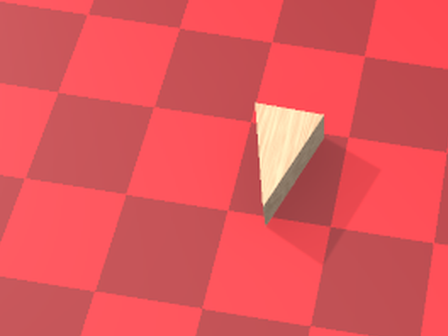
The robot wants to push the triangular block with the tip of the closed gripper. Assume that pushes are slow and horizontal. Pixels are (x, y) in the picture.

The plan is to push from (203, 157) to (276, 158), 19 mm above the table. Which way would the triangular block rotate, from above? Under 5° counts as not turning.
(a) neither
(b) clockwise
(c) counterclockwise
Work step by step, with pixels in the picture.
In the picture, it goes mostly right.
The center of mass is at (282, 151). Projected to the push's height, it's at (281, 145).
The push's line passes below the center of mass.
Pushing right, below the center of mass, turns it counterclockwise.
Answer: c
